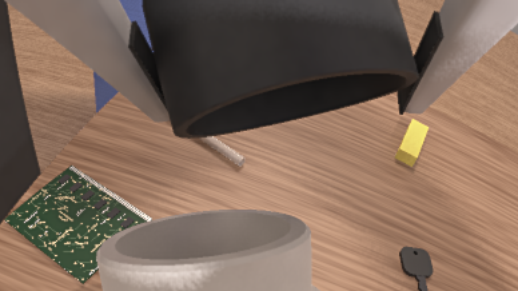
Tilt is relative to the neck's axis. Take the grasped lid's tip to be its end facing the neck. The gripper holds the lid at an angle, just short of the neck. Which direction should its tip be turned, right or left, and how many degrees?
Left, 11 degrees
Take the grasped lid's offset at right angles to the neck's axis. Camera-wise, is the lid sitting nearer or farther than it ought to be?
farther
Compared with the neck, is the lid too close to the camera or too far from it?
Too far
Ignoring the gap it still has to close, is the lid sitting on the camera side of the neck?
No
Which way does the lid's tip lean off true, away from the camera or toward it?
Toward
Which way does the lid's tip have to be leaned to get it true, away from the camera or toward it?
Away
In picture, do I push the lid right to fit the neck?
No
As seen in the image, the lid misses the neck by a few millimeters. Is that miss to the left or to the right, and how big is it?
To the right, 20.7 mm
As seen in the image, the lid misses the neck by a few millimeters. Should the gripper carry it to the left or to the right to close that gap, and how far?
To the left, 20.7 mm
